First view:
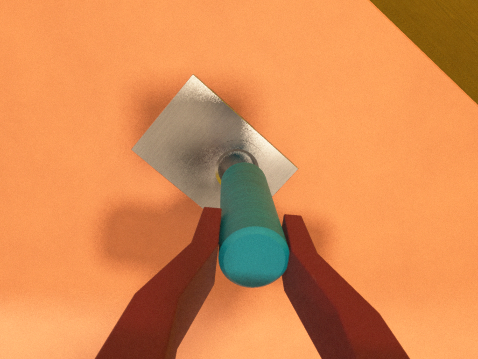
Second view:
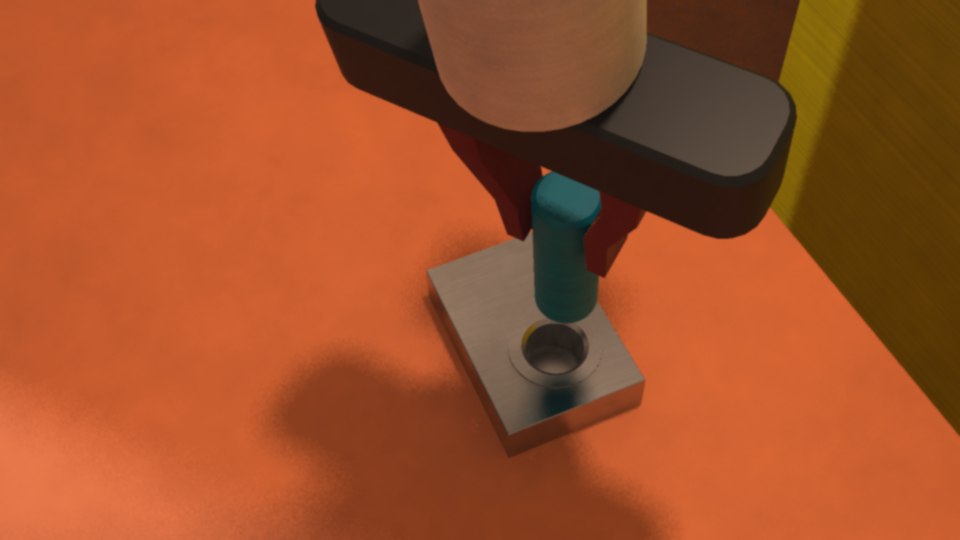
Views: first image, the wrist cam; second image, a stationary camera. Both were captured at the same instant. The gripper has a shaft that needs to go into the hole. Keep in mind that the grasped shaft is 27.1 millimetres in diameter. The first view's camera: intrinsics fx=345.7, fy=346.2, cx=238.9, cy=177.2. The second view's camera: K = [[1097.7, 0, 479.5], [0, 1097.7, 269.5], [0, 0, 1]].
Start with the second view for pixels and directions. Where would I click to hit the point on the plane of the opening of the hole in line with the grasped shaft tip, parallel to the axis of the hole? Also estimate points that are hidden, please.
(563, 346)

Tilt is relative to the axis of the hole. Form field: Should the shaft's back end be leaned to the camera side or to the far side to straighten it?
The back end should be leaned 7.3° to the far side.

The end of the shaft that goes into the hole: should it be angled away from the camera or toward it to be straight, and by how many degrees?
Toward the camera, 7.3°

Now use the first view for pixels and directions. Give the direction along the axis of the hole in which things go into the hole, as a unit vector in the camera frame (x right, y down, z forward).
[-0.01, -0.22, 0.97]

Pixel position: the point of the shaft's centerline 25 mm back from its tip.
(246, 200)

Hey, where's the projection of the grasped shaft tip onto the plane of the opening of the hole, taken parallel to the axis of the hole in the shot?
(242, 169)

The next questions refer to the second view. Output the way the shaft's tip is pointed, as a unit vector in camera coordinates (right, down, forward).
[0.06, 0.48, 0.88]

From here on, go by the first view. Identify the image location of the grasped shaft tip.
(243, 183)

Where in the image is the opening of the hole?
(237, 170)

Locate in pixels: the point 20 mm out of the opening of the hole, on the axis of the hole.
(237, 177)

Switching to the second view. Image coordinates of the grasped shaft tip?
(566, 297)

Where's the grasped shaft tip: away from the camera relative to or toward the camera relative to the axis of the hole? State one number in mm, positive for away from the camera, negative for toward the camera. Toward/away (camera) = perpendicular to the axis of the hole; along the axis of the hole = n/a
-0.3

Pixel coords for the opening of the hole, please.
(555, 345)

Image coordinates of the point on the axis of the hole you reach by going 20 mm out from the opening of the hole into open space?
(556, 322)

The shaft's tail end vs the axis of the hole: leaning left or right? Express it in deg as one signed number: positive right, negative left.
-1.1

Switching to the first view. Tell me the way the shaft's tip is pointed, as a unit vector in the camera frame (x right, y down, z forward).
[-0.04, -0.34, 0.94]
